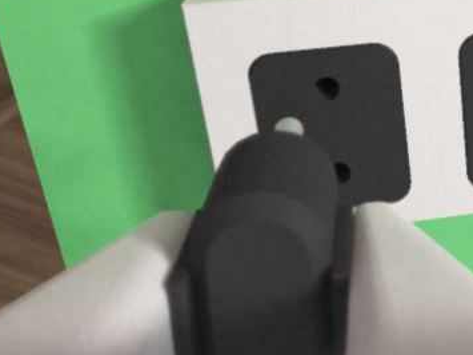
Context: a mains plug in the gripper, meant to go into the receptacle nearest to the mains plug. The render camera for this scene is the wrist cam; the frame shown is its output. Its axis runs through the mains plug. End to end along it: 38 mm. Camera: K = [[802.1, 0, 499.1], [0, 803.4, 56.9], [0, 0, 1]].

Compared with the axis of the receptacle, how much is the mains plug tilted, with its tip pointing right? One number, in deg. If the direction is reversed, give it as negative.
1
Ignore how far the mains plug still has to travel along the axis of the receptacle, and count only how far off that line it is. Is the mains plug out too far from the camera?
No
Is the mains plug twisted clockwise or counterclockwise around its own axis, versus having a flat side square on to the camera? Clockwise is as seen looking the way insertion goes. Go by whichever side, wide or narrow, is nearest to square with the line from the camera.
Counterclockwise
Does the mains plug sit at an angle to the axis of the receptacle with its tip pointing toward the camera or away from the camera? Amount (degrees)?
Away, 1 degree
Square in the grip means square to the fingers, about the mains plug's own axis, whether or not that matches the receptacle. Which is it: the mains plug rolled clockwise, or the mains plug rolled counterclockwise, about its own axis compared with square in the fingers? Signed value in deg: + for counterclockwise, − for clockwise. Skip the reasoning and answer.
0
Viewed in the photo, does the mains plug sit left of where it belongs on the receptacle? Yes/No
Yes
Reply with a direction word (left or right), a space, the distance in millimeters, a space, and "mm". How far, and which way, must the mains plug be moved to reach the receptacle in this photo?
right 6.1 mm
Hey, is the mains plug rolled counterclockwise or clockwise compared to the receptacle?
Clockwise
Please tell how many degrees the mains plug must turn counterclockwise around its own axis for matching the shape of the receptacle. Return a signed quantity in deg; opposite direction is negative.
5
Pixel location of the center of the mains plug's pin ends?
(292, 181)
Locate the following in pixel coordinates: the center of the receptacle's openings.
(332, 132)
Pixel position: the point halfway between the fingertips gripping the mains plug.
(279, 247)
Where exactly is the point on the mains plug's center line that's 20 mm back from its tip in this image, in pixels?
(279, 248)
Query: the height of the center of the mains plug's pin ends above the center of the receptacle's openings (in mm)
28.5 mm
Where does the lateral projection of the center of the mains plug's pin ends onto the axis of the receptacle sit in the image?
(326, 205)
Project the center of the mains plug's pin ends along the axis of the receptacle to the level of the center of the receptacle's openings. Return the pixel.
(304, 110)
